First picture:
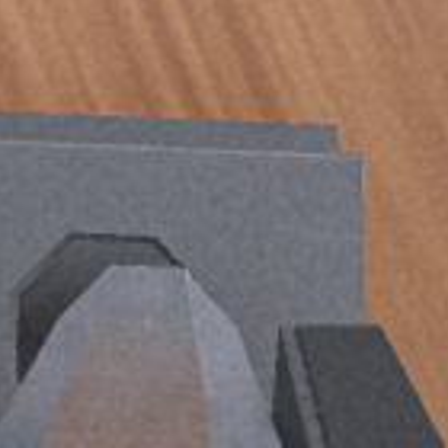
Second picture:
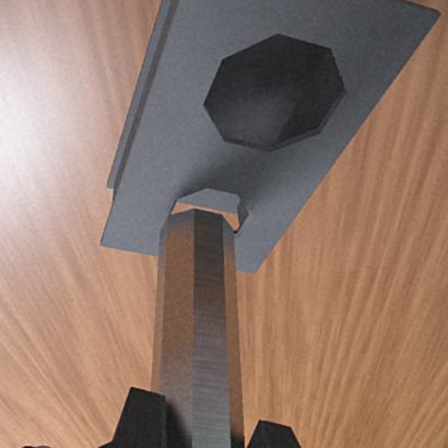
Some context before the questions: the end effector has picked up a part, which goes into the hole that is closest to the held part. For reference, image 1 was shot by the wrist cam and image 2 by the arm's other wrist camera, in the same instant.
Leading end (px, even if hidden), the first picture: (147, 359)
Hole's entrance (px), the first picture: (111, 344)
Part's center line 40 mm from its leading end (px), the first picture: (141, 430)
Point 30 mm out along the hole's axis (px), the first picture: (96, 434)
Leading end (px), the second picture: (196, 226)
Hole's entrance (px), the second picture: (208, 219)
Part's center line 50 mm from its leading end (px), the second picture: (195, 417)
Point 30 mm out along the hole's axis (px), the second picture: (217, 311)
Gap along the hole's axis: 4.0 mm
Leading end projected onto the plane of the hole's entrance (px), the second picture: (195, 216)
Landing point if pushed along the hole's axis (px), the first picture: (147, 348)
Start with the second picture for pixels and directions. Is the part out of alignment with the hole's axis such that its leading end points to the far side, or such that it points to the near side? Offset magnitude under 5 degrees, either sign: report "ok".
Near side
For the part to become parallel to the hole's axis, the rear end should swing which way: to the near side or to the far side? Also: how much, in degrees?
Near side, 6 degrees
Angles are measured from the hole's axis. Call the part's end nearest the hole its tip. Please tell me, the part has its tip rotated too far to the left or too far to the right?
Too far to the right.
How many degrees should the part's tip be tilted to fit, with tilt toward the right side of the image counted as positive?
-3°
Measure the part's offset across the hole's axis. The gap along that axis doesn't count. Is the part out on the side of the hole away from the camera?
No
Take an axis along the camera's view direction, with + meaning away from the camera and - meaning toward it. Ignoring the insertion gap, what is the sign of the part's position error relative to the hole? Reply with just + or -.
-
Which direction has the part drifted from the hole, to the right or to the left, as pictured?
It has drifted to the left.
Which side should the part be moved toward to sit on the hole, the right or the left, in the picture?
right
